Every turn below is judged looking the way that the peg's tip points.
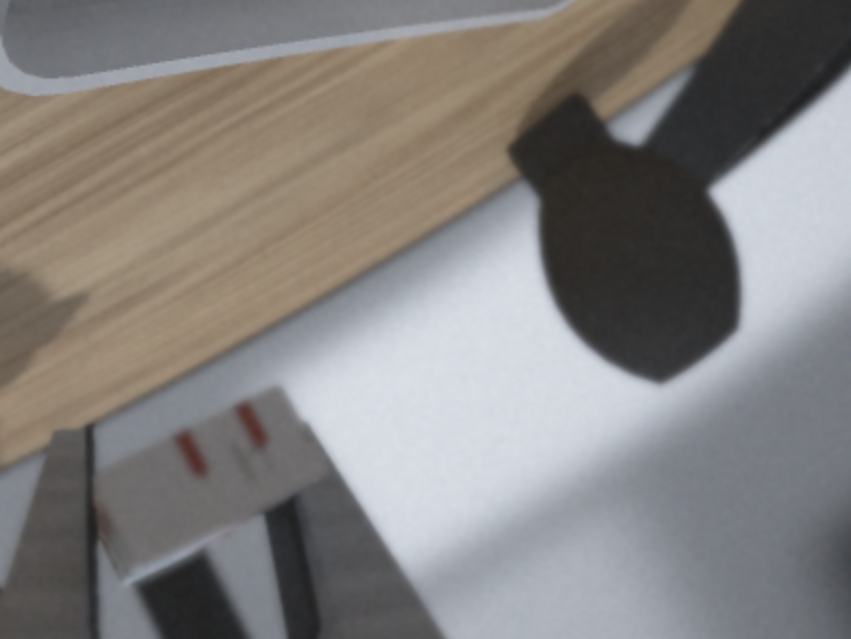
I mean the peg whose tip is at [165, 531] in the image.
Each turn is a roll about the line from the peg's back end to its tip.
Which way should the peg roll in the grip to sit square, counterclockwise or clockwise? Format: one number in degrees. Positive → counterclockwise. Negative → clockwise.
-24
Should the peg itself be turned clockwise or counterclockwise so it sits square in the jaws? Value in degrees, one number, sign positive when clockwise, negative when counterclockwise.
24
